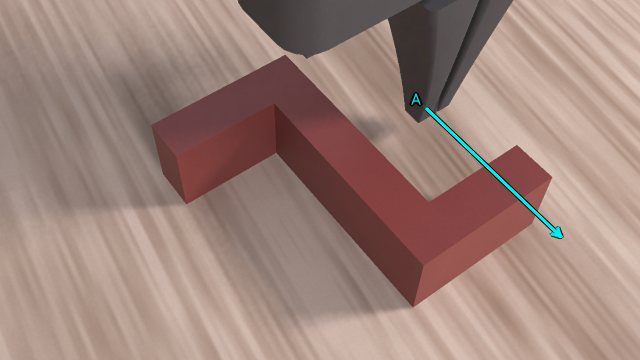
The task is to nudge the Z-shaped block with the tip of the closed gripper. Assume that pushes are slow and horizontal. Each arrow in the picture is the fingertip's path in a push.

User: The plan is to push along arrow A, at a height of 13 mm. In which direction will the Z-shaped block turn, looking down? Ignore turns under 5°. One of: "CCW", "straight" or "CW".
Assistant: CW
